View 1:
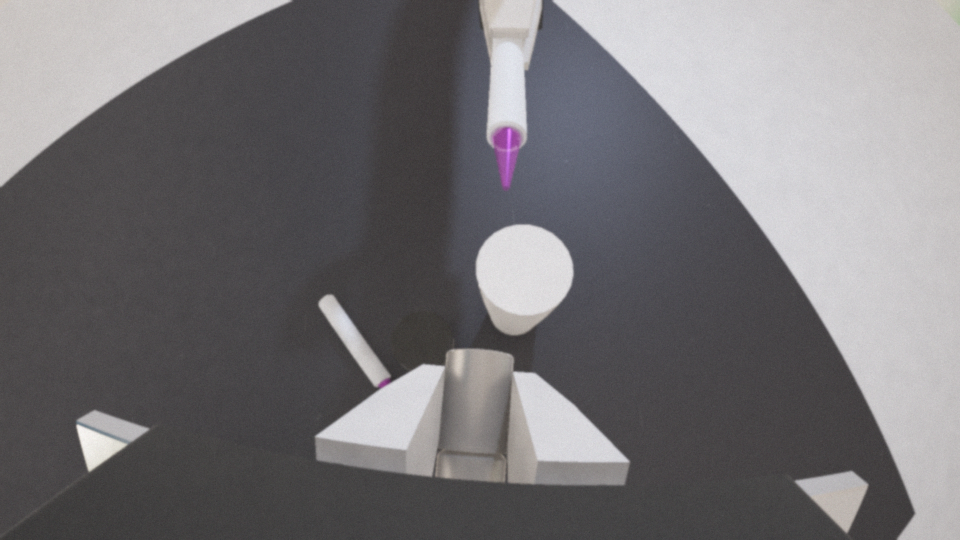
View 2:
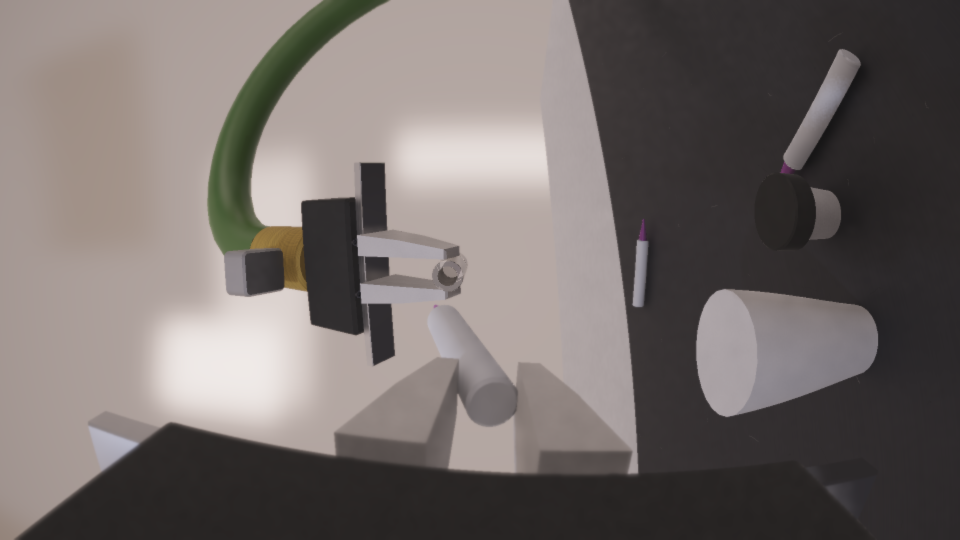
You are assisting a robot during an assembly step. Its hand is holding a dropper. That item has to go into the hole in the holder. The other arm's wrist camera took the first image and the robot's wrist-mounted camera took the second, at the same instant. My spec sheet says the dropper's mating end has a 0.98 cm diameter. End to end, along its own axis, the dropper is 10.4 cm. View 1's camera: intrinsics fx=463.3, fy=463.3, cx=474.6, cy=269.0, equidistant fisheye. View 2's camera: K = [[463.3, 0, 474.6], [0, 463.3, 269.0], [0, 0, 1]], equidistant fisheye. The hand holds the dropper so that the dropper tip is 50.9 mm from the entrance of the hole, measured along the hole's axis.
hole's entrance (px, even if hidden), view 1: (480, 355)
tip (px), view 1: (505, 188)
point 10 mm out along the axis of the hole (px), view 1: (483, 318)
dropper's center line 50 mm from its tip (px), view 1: (507, 98)
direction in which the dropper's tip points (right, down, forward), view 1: [-0.06, 0.81, -0.58]
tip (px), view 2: (435, 306)
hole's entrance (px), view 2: (447, 276)
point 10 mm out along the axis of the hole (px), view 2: (445, 279)
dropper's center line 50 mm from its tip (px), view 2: (454, 339)
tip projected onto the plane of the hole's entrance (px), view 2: (447, 283)
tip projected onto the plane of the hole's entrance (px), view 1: (494, 356)

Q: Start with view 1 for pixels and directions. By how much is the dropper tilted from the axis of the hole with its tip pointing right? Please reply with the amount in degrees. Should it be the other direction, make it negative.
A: 1

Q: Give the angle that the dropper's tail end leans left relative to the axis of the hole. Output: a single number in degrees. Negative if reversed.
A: 1

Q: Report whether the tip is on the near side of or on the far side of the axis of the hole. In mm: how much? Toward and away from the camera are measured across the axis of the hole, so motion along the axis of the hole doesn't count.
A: near side, 0.1 mm

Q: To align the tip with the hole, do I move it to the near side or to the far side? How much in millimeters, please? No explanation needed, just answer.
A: far side, 0.1 mm

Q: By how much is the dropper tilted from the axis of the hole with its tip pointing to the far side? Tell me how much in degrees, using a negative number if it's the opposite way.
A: -15

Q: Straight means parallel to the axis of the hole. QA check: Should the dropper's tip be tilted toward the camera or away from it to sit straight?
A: The tip should be tilted 15° away from the camera.

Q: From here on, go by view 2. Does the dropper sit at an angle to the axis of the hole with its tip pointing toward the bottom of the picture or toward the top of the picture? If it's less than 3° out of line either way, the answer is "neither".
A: neither

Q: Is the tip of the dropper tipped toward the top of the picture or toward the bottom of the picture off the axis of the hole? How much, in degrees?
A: down, 1°
